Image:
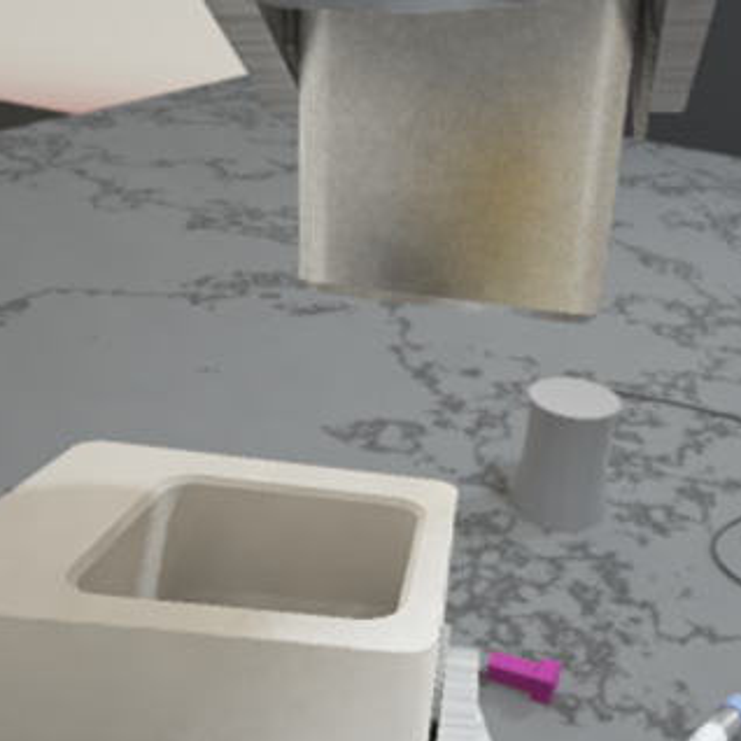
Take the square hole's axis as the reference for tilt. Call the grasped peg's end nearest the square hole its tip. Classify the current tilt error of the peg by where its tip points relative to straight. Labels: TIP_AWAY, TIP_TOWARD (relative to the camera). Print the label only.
TIP_TOWARD

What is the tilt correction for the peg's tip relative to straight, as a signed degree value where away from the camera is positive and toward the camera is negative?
+3.5°

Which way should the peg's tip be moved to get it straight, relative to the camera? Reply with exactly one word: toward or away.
away

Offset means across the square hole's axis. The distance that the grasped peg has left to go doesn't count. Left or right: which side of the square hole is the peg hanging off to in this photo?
right

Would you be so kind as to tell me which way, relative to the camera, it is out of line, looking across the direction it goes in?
Away from the camera
